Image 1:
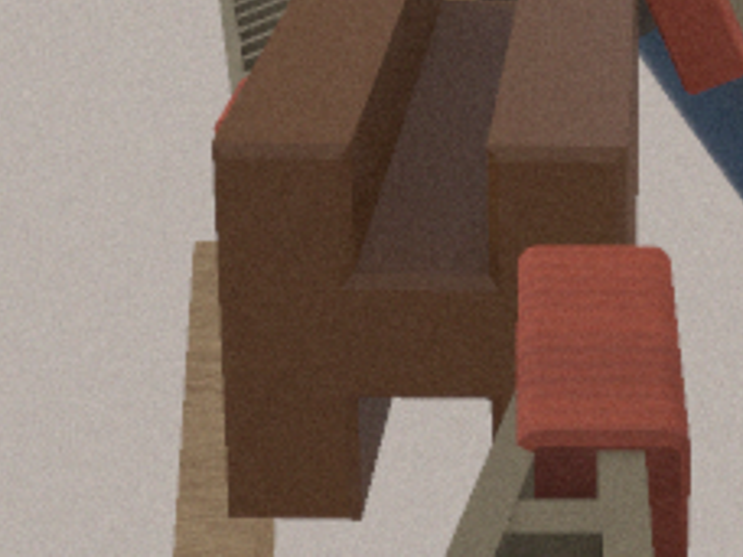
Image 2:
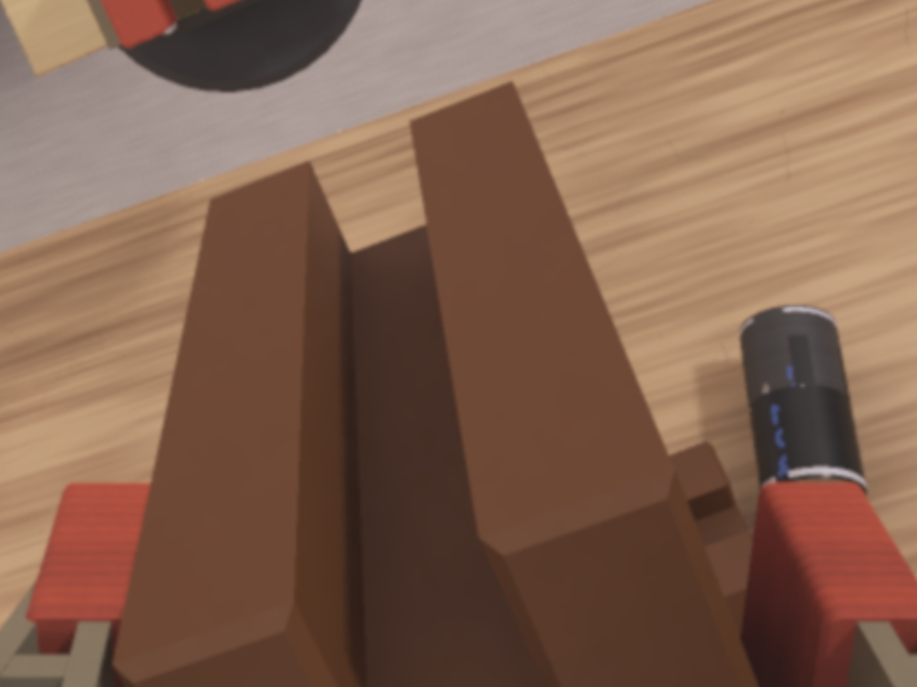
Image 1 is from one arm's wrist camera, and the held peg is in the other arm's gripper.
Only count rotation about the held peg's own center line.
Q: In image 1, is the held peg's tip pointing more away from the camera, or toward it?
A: toward
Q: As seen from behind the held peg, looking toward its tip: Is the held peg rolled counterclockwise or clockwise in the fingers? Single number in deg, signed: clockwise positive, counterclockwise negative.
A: -23
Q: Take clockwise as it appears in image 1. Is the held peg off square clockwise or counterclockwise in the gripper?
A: clockwise
